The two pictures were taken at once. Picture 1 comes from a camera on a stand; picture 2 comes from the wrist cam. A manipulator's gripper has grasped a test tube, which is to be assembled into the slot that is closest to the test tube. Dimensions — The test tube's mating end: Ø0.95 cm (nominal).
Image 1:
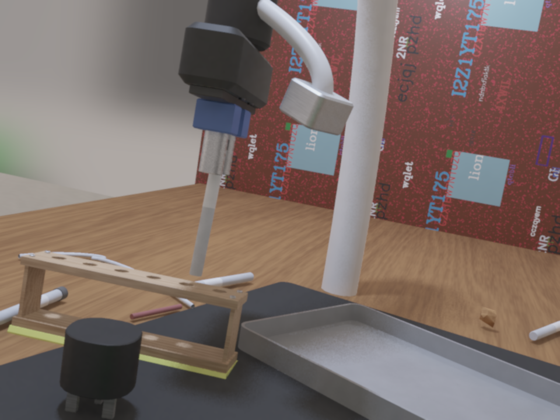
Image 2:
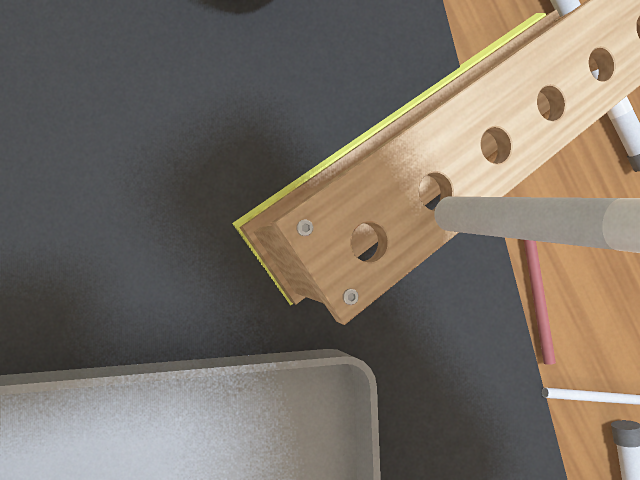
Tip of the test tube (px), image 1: (195, 275)
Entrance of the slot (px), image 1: (186, 284)
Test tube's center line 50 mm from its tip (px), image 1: (208, 209)
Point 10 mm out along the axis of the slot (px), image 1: (188, 270)
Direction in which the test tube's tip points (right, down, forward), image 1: [-0.19, 0.98, -0.02]
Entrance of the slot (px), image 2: (436, 191)
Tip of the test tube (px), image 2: (447, 213)
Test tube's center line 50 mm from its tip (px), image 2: (613, 223)
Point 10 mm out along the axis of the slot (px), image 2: (456, 188)
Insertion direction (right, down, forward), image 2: [-0.33, 0.00, 0.94]
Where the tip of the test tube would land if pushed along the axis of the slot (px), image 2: (434, 214)
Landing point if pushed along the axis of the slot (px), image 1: (194, 284)
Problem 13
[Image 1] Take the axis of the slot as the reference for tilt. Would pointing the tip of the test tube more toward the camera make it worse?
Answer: Yes
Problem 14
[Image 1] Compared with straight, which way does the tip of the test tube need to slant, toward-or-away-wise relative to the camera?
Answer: Away from the camera
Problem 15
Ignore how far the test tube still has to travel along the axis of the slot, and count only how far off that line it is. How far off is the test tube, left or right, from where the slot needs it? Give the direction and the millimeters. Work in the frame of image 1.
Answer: 5.6 mm right
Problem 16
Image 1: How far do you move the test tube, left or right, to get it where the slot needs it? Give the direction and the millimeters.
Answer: 5.6 mm left
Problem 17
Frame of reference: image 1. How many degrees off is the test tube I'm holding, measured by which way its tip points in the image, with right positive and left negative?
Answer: -1.8°
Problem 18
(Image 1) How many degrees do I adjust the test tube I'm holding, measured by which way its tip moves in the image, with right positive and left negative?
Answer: 1.8°
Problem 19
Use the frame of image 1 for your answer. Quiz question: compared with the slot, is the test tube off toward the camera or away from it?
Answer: Away from it
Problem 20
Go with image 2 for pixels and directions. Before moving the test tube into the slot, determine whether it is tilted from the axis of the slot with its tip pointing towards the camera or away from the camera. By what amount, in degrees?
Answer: Towards, 2.4°
